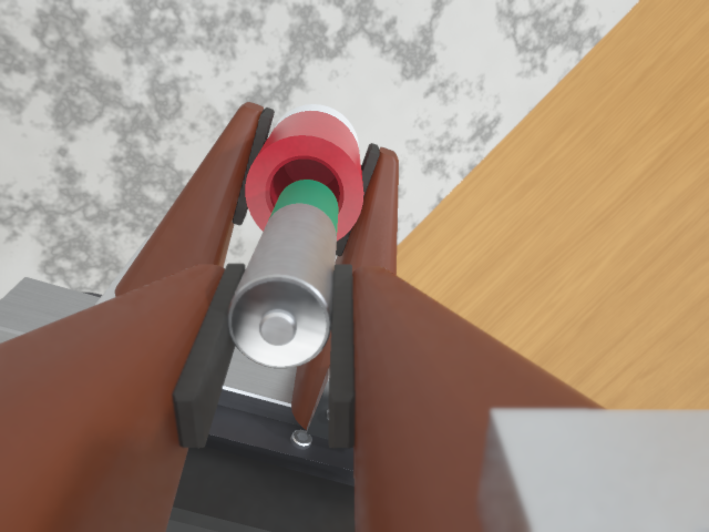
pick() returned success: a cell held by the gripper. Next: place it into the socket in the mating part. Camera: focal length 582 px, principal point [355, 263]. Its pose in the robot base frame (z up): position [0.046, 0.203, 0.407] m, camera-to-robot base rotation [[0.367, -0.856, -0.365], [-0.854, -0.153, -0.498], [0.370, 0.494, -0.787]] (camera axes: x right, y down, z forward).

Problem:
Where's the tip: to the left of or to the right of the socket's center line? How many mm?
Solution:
1.0 mm right
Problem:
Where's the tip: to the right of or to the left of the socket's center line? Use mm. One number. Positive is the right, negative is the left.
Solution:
1.0
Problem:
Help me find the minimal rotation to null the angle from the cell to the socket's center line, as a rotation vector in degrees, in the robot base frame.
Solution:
[1, -3, 1]
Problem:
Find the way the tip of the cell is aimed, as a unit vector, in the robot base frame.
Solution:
[-0.05, -0.40, -0.91]
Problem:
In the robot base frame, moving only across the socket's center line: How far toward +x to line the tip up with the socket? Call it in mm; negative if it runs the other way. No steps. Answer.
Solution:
1.4
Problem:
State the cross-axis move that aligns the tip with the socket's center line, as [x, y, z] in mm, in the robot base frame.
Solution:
[1.4, 1.2, -0.5]
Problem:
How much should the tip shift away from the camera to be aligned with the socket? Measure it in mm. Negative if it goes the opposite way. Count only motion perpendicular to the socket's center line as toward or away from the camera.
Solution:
-1.6
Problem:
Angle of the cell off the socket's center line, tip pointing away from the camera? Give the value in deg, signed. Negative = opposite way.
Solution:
2.9
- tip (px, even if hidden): [307, 209]
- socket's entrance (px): [304, 194]
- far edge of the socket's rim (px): [298, 227]
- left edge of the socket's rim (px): [269, 187]
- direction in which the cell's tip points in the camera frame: [-0.01, -0.35, 0.94]
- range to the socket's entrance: 10.2 cm
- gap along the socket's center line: 2.8 mm
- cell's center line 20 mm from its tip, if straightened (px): [299, 254]
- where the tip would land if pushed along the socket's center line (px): [308, 204]
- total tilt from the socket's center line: 3.1°
